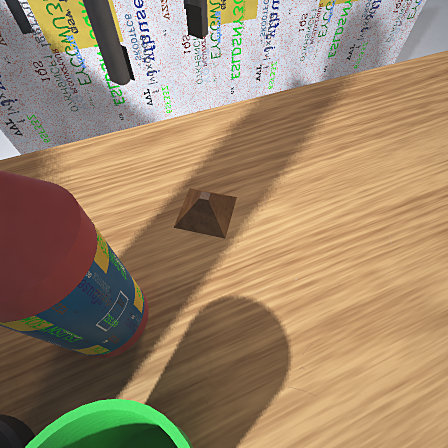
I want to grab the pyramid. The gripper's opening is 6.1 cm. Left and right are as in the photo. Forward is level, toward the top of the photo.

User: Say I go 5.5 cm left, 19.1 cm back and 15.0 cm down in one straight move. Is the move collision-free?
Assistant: No
